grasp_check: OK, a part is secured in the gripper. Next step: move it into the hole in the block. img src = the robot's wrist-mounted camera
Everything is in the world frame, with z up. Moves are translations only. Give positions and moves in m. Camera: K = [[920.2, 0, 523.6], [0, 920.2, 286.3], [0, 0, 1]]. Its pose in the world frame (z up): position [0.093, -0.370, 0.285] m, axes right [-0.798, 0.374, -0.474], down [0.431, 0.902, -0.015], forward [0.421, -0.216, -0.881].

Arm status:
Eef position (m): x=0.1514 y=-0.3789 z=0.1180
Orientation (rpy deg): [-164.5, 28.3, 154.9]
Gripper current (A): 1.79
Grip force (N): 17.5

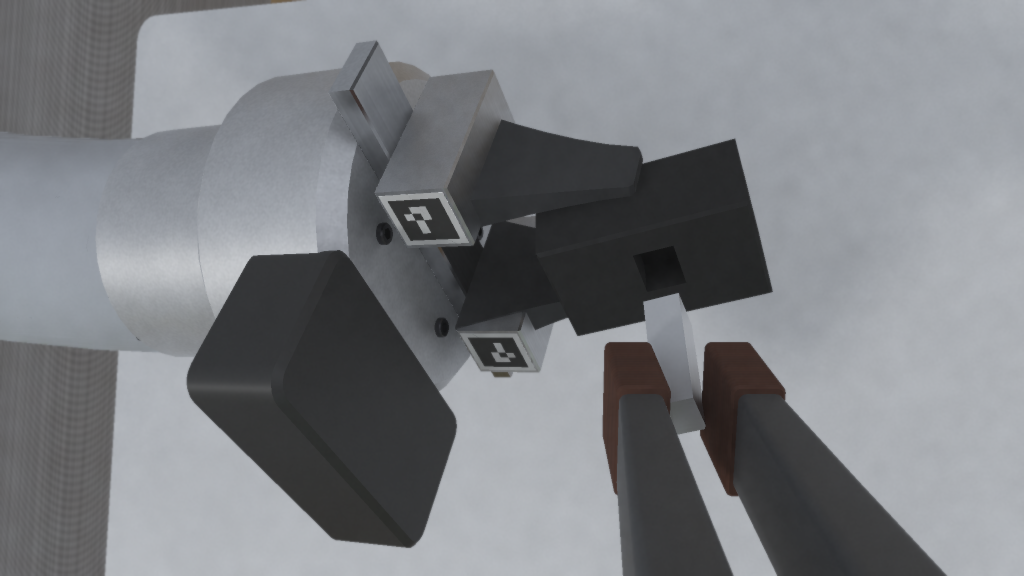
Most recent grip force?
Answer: 17.5 N
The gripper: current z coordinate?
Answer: 0.1180 m
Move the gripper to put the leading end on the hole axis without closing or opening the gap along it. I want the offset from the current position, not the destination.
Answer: x=-0.0004 y=-0.0011 z=0.0015
